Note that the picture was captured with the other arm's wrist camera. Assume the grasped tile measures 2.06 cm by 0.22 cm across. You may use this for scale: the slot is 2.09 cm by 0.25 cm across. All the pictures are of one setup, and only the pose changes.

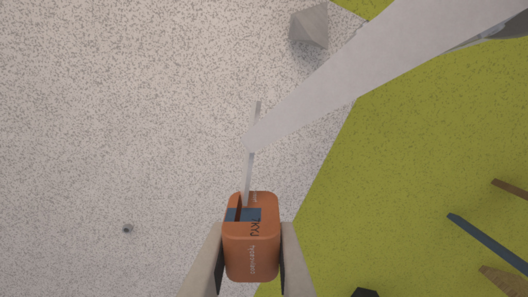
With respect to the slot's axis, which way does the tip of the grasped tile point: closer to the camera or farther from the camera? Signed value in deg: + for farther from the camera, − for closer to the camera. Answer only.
-13
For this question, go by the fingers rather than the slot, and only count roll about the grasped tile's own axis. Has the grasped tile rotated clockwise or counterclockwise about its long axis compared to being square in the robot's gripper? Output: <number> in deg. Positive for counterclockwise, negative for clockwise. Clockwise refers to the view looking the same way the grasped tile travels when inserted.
+10
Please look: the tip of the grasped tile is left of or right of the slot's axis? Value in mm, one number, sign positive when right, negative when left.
+2.2
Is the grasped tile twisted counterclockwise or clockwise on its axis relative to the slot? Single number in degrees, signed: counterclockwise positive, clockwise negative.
+9
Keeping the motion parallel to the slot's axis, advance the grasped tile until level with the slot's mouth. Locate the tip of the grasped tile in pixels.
(243, 201)

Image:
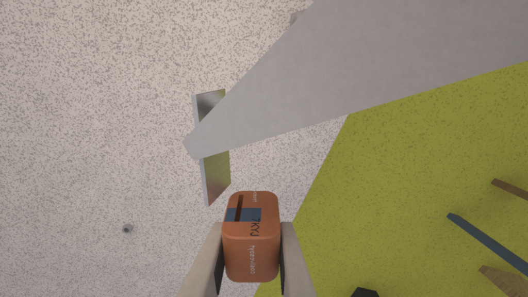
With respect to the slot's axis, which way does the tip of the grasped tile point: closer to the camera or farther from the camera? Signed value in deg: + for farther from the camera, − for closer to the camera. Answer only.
0
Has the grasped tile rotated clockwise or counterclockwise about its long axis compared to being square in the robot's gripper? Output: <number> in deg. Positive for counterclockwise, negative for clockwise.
0
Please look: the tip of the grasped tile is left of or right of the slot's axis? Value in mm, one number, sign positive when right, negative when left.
-9.4
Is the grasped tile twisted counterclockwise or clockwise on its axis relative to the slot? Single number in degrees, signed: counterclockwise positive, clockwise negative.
-20
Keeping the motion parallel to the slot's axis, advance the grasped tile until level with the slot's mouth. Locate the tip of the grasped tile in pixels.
(220, 207)

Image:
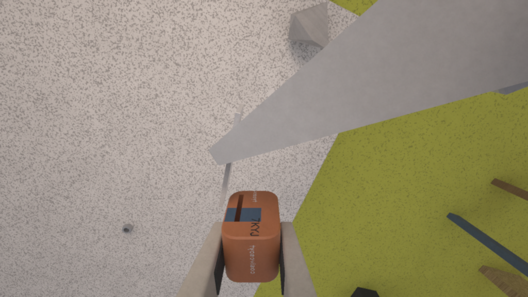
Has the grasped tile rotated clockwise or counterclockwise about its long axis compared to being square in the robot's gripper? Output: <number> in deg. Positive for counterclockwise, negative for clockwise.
+22
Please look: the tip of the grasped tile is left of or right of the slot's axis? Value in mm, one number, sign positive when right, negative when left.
-7.4
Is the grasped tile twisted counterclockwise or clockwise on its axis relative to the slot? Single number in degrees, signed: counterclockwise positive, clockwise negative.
+1
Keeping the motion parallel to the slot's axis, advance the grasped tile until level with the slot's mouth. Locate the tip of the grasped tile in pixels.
(224, 195)

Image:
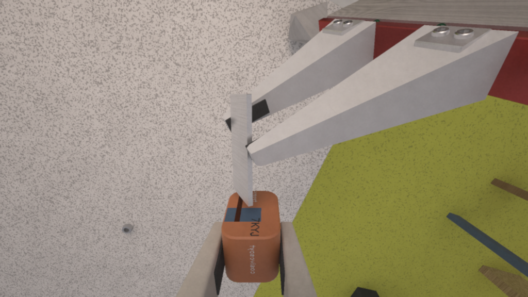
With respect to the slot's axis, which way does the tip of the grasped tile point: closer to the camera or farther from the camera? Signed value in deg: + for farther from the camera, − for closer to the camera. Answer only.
-8
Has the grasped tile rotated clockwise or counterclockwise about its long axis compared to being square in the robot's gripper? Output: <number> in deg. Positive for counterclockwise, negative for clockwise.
-2
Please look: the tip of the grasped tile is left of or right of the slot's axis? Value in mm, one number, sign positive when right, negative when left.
+1.7
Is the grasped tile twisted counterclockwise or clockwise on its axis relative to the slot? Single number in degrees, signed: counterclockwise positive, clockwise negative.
+27
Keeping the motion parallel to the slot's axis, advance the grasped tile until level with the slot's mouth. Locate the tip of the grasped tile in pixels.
(242, 207)
